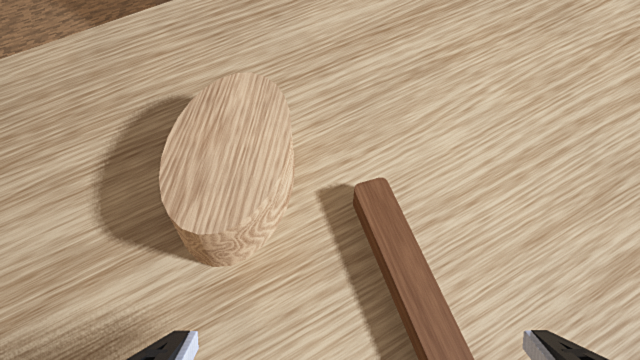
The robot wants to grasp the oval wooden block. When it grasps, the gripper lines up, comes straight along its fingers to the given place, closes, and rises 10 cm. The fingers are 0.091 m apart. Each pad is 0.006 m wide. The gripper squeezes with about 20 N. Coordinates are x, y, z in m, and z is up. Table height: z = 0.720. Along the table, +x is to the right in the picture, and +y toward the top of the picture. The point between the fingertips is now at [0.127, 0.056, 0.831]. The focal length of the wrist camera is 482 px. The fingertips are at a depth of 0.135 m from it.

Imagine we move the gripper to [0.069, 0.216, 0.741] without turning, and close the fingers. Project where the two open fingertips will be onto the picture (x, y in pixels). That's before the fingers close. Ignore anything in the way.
[172, 119] and [319, 118]

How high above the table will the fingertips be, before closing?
0.021 m

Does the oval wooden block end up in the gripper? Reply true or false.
true

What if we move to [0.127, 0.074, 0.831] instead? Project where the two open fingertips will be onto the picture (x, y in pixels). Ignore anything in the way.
[206, 278] and [508, 278]

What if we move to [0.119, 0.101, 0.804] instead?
[208, 238] and [448, 237]

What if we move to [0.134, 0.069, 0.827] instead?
[228, 297] and [529, 296]

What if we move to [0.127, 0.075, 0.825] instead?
[210, 282] and [502, 281]

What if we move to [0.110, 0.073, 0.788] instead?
[184, 325] and [426, 325]
